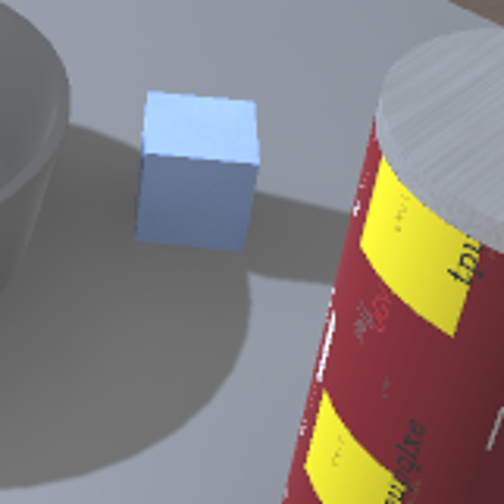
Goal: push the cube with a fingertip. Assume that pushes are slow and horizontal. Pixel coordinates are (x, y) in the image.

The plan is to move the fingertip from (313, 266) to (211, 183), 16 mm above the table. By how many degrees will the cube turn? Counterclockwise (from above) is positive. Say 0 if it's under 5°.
7
